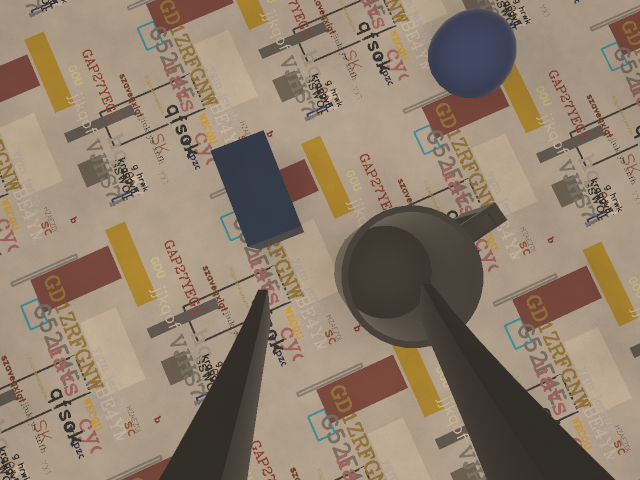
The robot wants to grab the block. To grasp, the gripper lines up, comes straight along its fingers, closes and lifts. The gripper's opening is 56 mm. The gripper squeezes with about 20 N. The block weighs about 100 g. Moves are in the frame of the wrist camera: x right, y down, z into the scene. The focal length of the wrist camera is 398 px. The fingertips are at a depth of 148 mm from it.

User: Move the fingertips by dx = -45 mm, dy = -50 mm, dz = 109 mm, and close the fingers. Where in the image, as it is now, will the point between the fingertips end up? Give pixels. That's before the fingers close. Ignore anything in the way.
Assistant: (264, 198)

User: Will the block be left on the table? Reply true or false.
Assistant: false
